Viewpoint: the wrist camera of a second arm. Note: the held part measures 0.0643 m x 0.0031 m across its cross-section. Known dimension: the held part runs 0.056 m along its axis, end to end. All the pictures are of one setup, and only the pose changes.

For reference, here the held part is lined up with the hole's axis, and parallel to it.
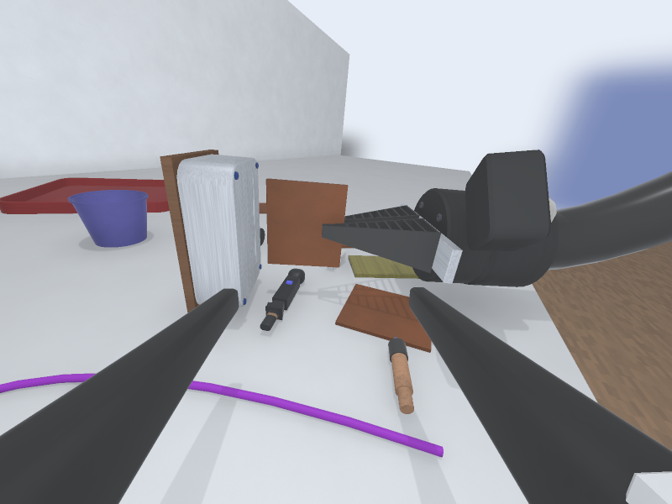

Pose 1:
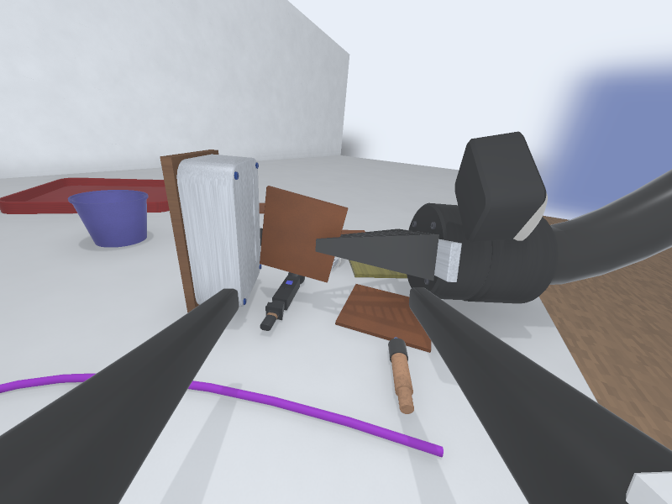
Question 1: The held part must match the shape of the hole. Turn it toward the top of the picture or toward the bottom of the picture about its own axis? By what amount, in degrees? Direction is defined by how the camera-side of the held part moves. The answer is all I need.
8° up
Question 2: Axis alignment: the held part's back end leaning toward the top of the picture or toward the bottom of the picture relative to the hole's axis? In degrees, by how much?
12° down
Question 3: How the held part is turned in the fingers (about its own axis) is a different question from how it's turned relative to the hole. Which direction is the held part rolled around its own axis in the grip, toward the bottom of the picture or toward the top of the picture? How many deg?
26° down
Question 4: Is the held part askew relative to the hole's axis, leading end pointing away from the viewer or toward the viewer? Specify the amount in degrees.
6° away
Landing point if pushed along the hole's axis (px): (254, 227)
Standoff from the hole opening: 6 mm

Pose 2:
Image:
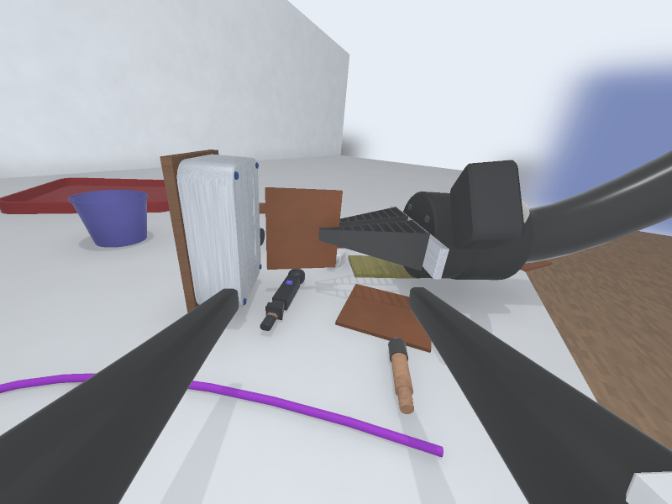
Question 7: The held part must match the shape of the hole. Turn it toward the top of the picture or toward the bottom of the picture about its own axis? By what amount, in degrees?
0°
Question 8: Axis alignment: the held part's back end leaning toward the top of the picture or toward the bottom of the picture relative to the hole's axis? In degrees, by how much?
4° up
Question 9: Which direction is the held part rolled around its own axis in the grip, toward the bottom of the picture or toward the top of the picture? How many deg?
0°
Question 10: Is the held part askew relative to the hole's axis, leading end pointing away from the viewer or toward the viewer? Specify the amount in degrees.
10° toward
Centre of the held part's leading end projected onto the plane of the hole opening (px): (255, 230)
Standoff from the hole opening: 8 mm

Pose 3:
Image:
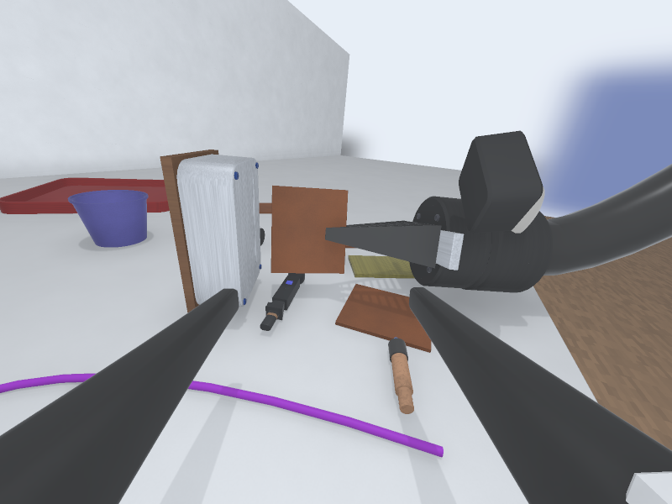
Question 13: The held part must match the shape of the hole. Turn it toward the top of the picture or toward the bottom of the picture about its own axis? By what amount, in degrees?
17° down
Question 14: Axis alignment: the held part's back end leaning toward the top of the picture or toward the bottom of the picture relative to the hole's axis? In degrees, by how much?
2° up
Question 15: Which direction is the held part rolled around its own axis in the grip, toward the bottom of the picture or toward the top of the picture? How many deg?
3° up
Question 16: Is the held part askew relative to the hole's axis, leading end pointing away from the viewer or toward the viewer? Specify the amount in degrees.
5° toward
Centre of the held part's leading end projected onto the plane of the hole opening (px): (254, 228)
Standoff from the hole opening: 12 mm

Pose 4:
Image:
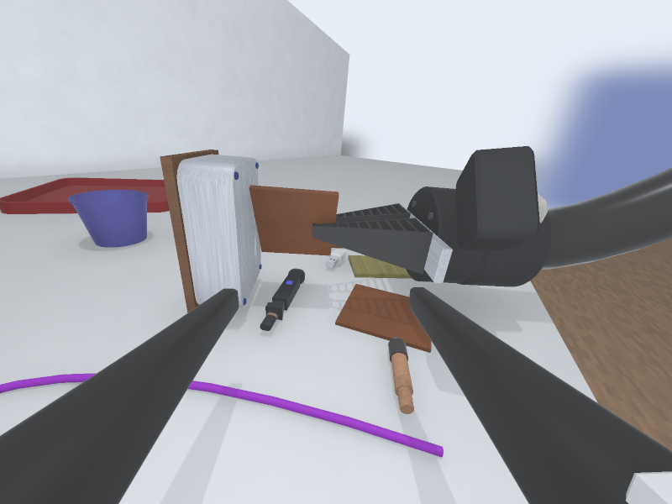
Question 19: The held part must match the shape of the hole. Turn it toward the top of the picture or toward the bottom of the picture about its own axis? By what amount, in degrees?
28° up
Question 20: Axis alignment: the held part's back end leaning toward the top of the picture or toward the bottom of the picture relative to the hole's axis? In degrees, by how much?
0°
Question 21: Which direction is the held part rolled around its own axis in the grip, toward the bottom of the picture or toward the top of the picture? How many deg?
28° down
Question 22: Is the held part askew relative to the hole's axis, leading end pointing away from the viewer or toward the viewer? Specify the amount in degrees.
0°
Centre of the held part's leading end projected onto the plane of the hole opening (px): (253, 222)
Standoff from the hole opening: 2 mm

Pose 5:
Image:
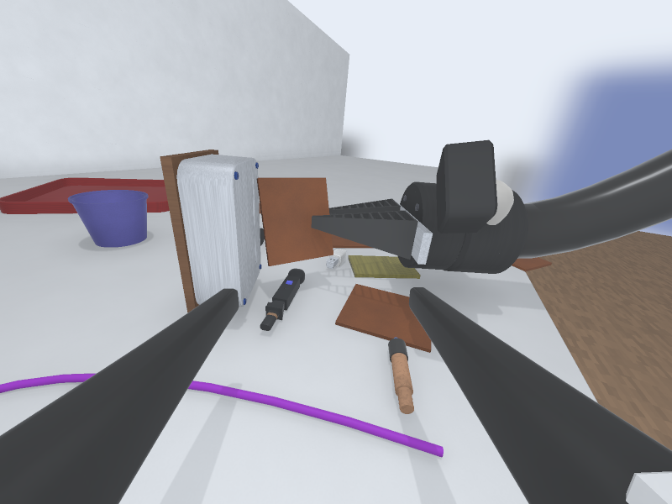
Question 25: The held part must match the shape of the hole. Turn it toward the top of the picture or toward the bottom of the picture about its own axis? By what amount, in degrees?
20° down
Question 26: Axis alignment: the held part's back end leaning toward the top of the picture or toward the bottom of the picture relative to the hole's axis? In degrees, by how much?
9° up
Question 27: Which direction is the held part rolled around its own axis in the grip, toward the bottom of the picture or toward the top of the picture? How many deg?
18° up
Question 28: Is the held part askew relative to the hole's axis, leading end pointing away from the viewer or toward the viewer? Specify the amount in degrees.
27° toward
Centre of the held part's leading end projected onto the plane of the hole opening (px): (254, 222)
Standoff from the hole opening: 6 mm

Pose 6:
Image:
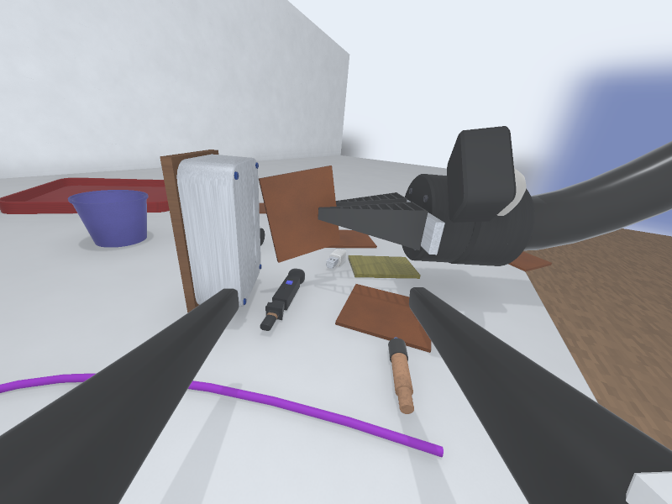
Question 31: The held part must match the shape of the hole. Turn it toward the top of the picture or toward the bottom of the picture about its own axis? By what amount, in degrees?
2° down
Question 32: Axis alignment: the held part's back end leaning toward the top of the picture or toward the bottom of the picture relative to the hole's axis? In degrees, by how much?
18° up
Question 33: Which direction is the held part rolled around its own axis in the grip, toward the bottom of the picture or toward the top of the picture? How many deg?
3° down
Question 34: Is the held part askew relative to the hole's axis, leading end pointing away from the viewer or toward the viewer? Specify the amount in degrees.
22° toward
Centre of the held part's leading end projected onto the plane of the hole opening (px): (254, 222)
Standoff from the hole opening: 10 mm

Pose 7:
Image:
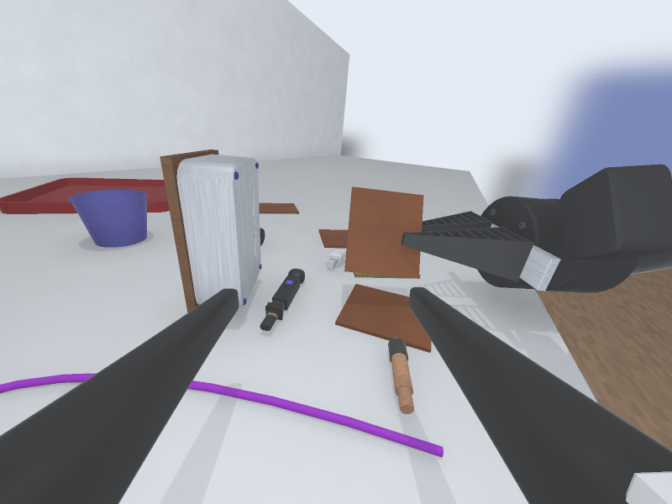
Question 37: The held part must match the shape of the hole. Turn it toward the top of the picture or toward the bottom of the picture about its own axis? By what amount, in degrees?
30° down
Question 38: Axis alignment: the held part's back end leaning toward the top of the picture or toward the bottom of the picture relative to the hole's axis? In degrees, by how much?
2° down
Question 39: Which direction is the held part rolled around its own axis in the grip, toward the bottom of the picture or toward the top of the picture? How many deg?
30° up
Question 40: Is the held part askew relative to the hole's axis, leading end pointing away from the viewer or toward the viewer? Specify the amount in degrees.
1° away
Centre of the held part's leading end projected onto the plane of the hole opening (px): (254, 222)
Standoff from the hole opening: 69 mm
